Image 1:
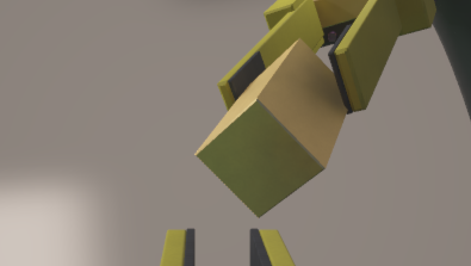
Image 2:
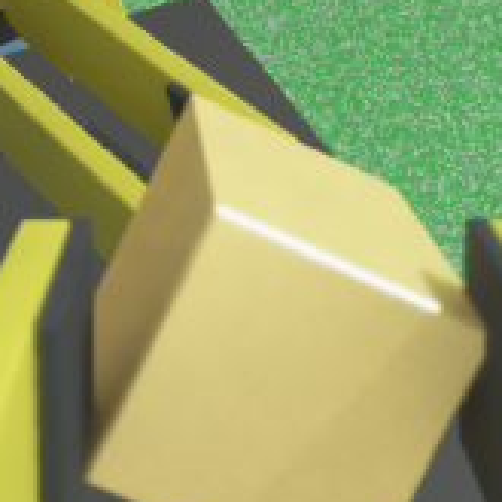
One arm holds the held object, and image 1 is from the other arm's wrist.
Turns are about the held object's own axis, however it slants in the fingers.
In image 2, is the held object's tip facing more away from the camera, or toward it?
Away

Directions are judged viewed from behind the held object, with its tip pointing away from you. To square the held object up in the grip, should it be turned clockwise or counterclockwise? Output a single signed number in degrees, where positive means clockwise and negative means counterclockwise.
-26

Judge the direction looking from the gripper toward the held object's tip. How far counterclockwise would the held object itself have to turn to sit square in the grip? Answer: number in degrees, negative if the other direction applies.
26
